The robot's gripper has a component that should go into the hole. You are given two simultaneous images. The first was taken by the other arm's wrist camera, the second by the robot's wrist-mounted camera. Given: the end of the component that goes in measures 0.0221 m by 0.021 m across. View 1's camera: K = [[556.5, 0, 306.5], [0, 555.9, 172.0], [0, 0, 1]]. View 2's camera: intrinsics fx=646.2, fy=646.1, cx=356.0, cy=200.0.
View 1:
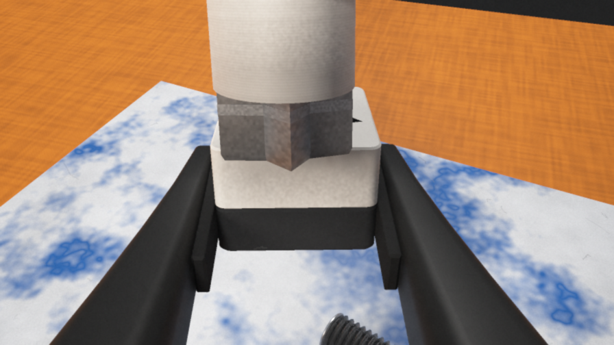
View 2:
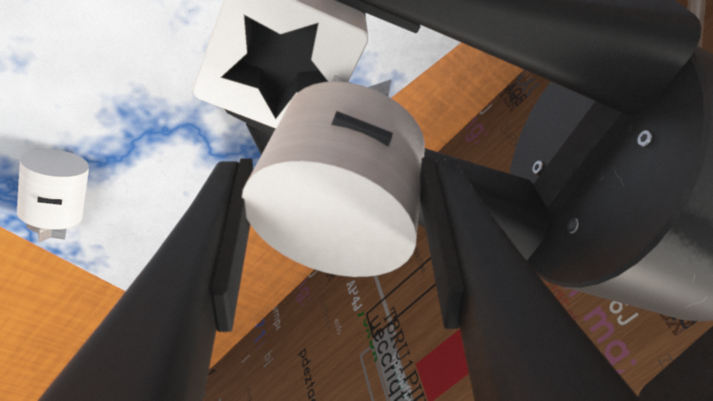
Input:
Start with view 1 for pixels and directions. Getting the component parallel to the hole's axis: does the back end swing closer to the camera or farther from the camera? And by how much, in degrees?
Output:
closer, 10°

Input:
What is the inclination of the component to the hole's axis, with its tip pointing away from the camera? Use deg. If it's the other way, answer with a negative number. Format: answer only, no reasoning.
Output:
-10

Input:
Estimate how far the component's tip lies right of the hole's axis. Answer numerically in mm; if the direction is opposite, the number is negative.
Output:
-2.0

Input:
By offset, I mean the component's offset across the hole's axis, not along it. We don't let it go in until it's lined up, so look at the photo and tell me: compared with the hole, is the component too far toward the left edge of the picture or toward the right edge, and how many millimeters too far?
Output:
Toward the left edge, 2.0 mm

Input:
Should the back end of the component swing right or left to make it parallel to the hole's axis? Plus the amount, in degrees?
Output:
right, 1°

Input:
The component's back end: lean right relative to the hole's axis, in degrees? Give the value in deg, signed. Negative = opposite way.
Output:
-1

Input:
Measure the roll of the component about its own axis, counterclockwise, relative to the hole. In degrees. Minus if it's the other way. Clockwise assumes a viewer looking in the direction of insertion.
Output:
5

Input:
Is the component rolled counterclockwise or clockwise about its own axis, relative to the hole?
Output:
counterclockwise

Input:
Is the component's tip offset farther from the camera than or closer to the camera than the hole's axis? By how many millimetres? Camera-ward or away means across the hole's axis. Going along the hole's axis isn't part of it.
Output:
closer, 22.7 mm

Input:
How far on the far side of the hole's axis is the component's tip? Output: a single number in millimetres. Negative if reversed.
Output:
-22.7
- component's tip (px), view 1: (285,151)
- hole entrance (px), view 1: (295,113)
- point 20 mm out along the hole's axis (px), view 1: (294,18)
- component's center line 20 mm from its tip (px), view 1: (282,33)
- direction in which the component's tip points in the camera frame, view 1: [0.02, 0.95, 0.32]
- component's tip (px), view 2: (361,111)
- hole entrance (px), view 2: (278,66)
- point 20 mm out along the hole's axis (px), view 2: (272,104)
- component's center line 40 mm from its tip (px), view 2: (336,196)
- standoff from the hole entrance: 2.3 mm
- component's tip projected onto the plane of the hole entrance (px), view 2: (361,107)
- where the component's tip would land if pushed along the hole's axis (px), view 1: (286,163)
